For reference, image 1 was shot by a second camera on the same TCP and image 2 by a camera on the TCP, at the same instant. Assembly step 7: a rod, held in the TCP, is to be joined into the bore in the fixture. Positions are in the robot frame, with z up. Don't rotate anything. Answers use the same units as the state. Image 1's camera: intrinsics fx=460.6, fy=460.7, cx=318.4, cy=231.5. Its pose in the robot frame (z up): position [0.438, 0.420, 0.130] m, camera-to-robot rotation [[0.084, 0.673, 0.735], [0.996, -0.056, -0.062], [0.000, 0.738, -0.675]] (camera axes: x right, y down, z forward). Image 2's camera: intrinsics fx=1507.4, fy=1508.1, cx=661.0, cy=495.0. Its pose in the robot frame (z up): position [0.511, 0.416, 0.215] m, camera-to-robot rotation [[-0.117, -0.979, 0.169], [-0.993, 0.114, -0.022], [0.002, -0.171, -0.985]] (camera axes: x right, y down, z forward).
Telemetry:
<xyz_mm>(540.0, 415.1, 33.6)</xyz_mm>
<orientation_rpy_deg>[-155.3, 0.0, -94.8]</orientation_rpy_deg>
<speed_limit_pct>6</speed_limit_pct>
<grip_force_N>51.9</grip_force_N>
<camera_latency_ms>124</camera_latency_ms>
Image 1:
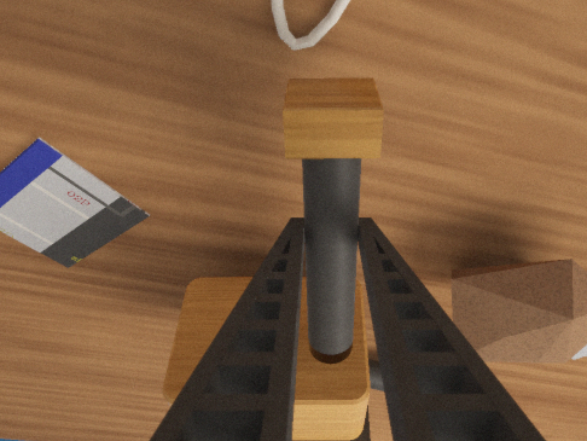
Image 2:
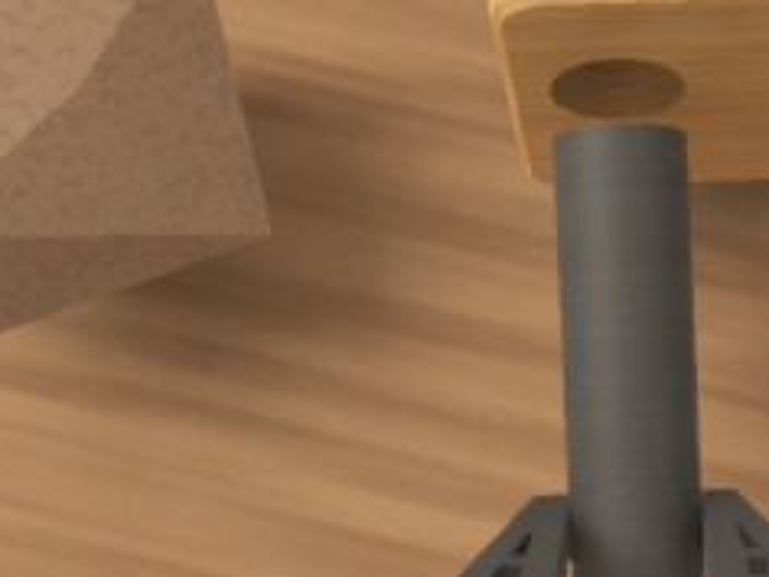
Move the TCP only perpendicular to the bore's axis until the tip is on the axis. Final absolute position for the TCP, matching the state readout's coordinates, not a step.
(540.0, 415.1, 32.6)
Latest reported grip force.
51.9 N
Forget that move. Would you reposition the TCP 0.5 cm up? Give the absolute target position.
(540.0, 415.1, 38.6)
